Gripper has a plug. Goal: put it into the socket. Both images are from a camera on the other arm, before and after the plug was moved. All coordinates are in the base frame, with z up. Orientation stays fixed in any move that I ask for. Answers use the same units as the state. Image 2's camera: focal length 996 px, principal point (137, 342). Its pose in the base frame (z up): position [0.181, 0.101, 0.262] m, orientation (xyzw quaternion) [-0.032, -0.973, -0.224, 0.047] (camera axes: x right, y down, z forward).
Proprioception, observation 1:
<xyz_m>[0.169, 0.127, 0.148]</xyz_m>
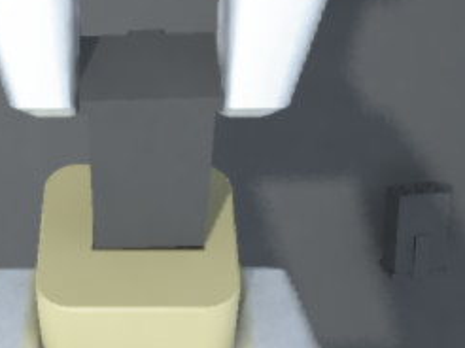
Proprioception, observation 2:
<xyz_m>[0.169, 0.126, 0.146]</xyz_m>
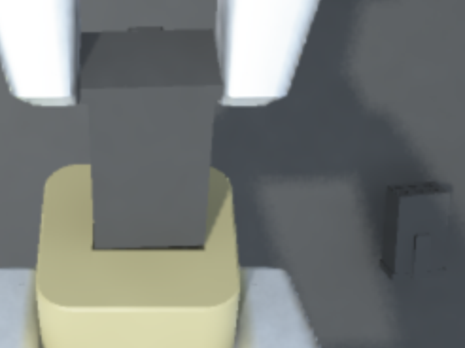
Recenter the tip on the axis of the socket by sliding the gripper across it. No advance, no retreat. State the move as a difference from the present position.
[0.000, 0.000, 0.000]
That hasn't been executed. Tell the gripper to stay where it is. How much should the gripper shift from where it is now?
[0.000, 0.000, 0.000]
